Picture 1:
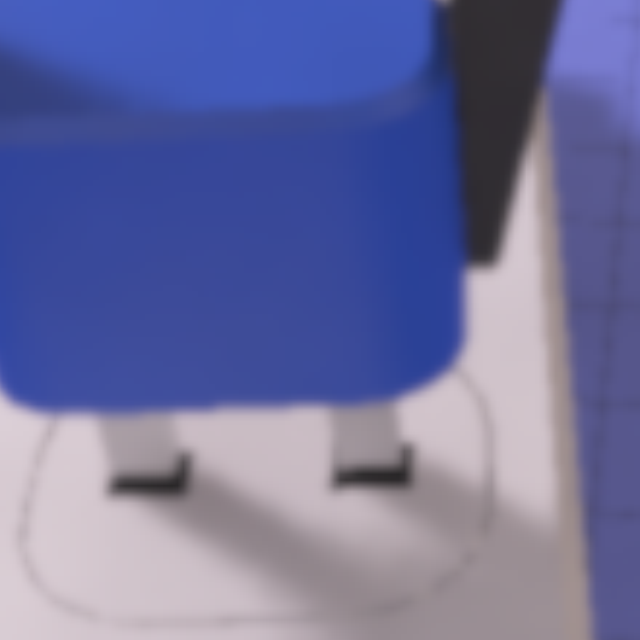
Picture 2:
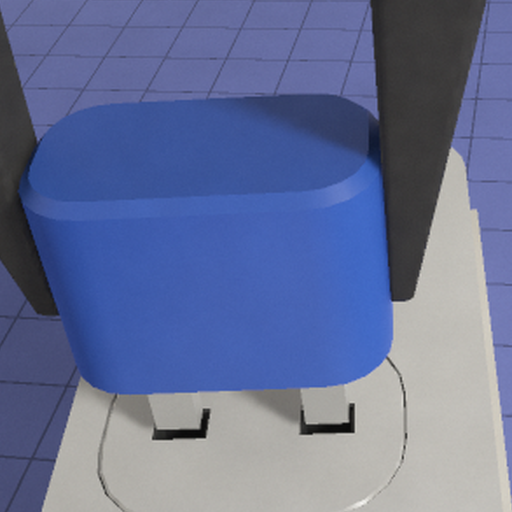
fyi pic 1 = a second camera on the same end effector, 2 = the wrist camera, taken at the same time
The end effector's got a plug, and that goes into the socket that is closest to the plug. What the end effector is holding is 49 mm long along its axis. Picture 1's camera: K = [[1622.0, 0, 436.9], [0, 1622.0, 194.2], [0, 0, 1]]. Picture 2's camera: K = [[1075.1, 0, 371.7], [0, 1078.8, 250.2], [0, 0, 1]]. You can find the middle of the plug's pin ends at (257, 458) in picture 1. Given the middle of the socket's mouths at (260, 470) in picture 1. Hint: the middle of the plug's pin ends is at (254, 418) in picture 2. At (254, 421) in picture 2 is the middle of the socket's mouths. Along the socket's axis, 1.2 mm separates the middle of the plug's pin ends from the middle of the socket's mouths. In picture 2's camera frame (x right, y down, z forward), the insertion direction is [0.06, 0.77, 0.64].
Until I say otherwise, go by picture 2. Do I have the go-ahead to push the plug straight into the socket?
Yes. It's lined up and straight, so push it straight in.
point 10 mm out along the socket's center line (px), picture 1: (247, 398)
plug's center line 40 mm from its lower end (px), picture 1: (196, 125)
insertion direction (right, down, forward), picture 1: [0.06, 0.79, 0.61]
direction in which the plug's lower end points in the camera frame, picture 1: [0.06, 0.79, 0.61]
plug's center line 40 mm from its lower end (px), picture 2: (212, 203)
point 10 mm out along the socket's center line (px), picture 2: (245, 374)
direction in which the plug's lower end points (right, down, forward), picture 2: [0.06, 0.77, 0.64]
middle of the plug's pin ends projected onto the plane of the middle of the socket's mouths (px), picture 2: (255, 423)
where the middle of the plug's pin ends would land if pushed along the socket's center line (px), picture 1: (259, 467)
